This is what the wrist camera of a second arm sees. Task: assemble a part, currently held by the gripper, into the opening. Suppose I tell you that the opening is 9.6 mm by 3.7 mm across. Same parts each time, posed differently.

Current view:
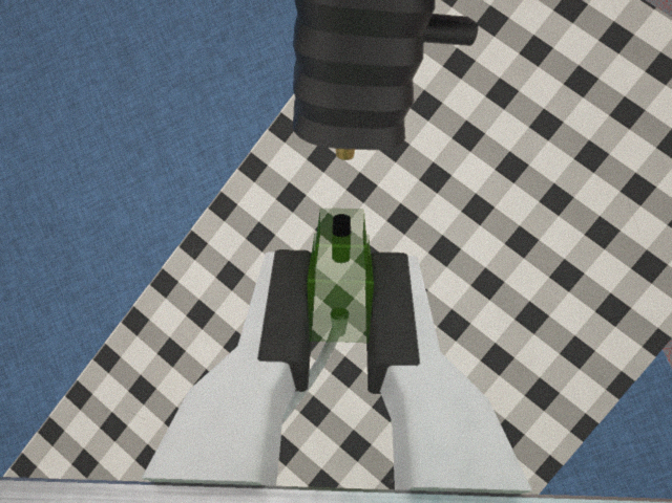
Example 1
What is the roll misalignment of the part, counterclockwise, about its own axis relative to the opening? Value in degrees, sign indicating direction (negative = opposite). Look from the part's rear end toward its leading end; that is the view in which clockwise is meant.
6
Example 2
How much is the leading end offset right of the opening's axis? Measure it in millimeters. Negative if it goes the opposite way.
0
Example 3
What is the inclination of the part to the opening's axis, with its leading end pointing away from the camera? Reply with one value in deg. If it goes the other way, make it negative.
10
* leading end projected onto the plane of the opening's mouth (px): (342, 216)

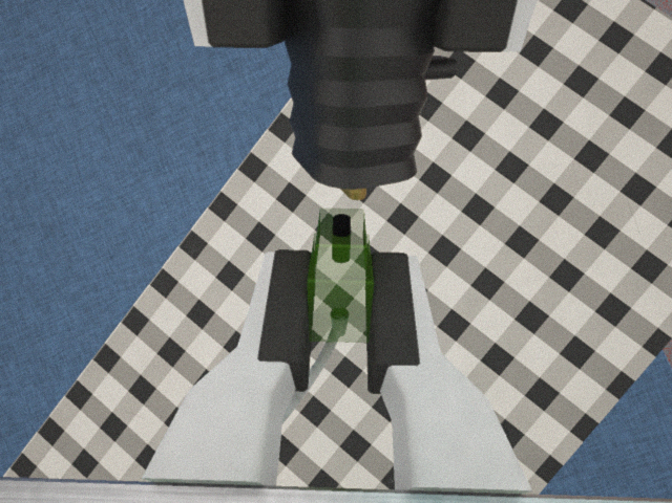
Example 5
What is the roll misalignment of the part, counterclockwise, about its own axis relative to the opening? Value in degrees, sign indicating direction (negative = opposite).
24
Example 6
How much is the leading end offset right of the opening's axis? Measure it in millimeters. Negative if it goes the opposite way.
1
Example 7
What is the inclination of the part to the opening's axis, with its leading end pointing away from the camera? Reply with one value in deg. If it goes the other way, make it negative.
2
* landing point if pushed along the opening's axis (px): (348, 223)

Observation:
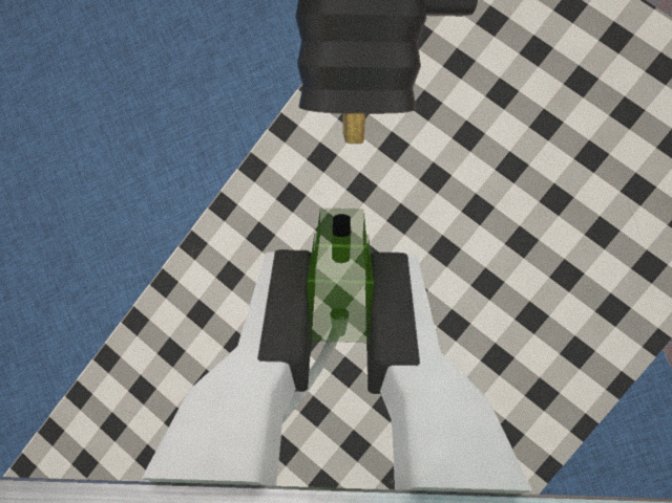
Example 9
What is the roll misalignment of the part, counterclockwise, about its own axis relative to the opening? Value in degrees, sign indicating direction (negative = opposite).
4
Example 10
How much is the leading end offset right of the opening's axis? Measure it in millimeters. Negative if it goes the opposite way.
2
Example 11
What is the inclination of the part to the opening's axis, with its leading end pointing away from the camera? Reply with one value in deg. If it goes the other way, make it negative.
-4
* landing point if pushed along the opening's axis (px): (349, 219)

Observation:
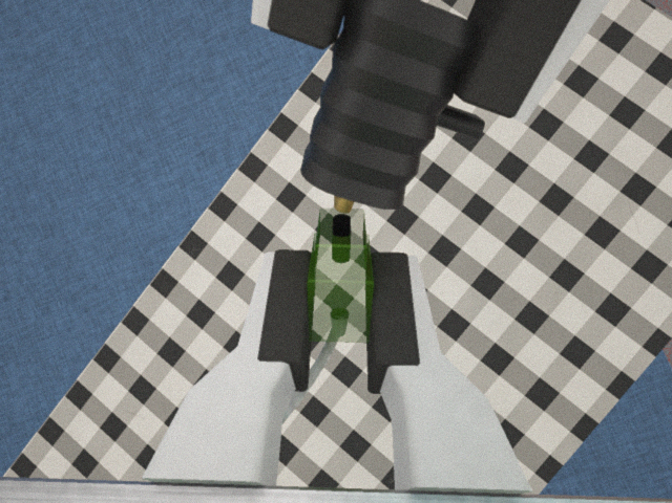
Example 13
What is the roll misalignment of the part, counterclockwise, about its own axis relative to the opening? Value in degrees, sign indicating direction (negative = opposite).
1
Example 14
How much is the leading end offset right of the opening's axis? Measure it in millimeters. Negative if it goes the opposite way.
0
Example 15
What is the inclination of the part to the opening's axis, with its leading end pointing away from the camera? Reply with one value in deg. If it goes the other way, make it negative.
0
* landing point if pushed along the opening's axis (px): (341, 224)

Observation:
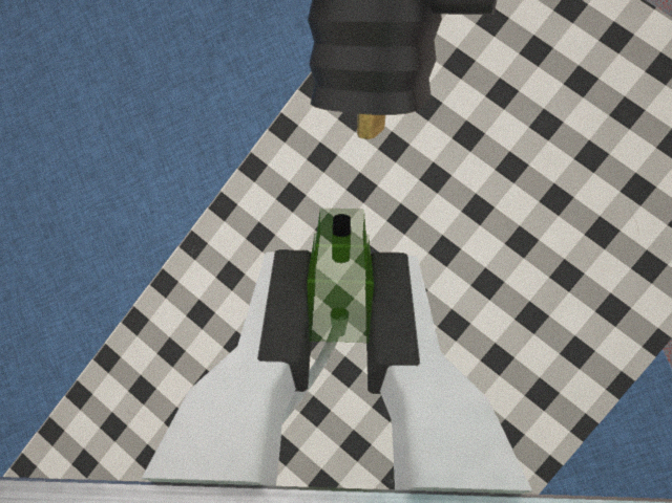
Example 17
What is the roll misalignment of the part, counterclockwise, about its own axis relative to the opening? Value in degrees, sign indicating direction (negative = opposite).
-22
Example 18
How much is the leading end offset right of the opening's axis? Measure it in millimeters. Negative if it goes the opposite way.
5
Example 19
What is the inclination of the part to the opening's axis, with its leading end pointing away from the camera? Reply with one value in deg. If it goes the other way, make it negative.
0
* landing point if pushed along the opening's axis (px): (366, 211)

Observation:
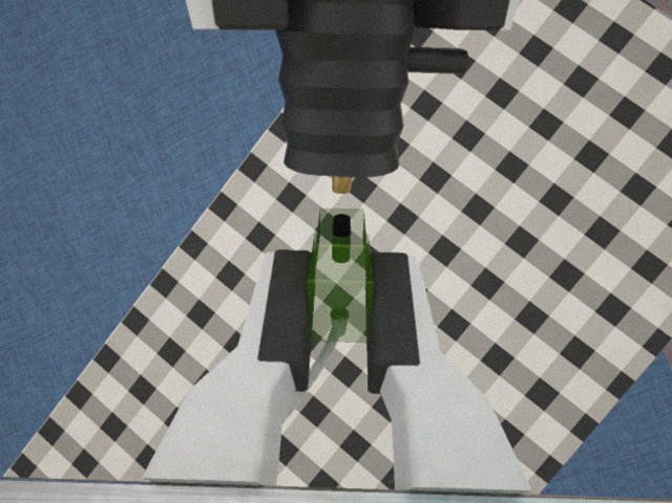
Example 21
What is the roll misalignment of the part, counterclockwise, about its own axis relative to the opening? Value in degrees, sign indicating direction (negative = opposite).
-3
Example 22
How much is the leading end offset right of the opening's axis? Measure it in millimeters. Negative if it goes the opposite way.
0
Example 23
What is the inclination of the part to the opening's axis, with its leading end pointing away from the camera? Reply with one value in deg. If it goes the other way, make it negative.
0
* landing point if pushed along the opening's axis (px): (341, 228)

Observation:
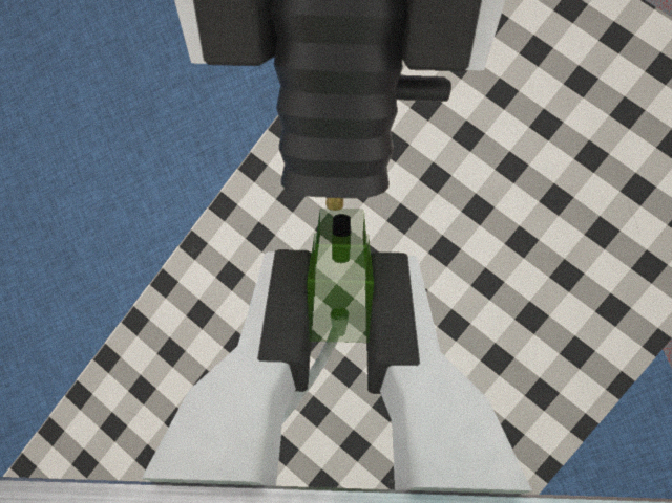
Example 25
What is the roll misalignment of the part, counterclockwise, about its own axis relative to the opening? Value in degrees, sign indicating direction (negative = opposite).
0
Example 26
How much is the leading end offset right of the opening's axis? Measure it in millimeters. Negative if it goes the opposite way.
-1
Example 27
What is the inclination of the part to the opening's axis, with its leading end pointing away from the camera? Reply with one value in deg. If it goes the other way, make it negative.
1
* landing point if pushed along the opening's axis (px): (334, 223)

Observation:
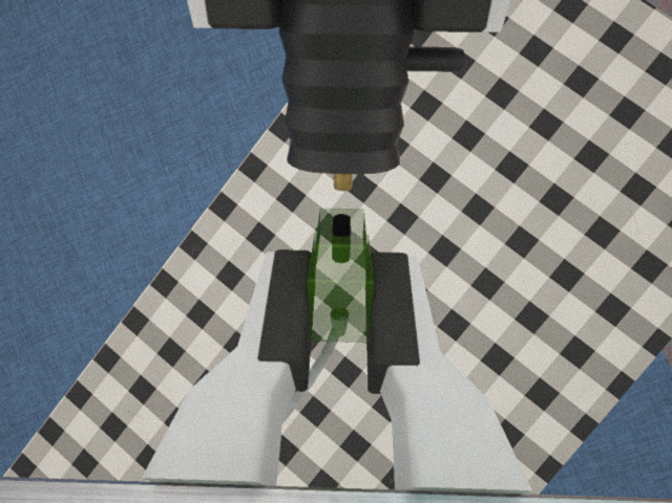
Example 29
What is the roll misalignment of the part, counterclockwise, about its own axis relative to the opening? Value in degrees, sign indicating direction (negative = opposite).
0
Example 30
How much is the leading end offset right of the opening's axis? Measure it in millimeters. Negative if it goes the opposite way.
0
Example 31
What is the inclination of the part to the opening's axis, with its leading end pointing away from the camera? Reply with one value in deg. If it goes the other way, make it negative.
0
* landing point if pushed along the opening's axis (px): (341, 224)
